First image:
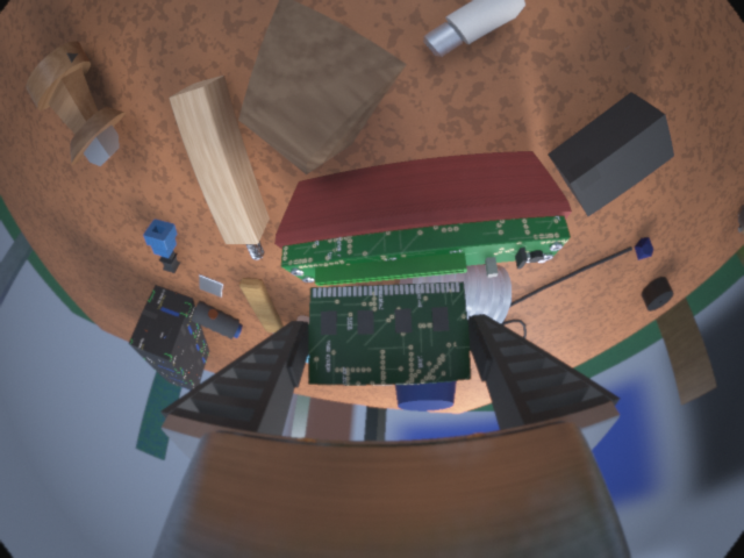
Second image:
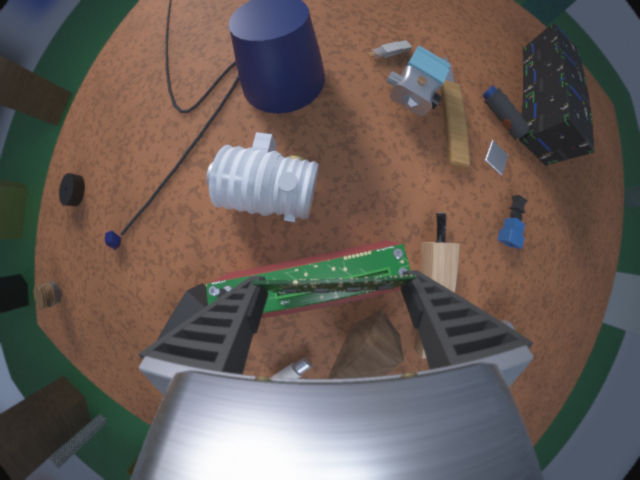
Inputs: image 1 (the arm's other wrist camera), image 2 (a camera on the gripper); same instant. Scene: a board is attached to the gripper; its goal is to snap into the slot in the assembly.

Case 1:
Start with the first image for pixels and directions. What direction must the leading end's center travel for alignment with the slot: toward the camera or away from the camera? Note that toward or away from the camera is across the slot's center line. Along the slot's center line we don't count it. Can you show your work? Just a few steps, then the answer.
Leading end at [387, 285], slot at [388, 278]
Gap along the axis ≈ 4.1 mm
Pushed straight in, it lands at [386, 275]
Its miss has a component of 3.2 px toward the camera
Scale that way ≈ 0.76 px/mm
Offset = 3.2 / 0.76 = 4.2 mm
Answer: Away
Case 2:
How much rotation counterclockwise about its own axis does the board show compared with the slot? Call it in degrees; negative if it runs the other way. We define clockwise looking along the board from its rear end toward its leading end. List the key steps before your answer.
Across its leading end, its midline runs from [313, 287] to [460, 282]
Matched to the slot, that would run from [317, 291] to [463, 278]
So it's rolled about 10° clockwise
Answer: -10
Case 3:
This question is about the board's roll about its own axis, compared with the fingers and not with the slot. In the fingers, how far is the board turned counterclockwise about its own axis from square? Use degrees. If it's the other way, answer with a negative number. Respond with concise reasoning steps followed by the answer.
Across its leading end, its midline runs from [313, 287] to [460, 282]
Square in the fingers, that would run from [313, 287] to [460, 282]
So it's rolled about 0°
Answer: 0
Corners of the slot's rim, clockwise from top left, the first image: [319, 283], [462, 270], [461, 272], [321, 285]
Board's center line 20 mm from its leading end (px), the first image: [388, 336]
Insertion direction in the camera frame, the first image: [-0.02, -0.95, 0.31]
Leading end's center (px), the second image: [334, 290]
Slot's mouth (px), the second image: [333, 283]
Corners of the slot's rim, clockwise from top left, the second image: [277, 292], [386, 269], [387, 273], [278, 296]
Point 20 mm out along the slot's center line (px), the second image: [332, 278]
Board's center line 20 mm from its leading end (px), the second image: [334, 286]
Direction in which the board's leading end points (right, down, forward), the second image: [0.07, 0.31, 0.95]
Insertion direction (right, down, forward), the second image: [0.07, 0.31, 0.95]
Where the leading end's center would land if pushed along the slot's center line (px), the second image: [334, 291]
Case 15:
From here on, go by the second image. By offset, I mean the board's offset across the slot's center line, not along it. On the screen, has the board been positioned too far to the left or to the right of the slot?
It has been positioned too far to the right.
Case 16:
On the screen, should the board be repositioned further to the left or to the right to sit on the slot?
It should be repositioned further to the left.
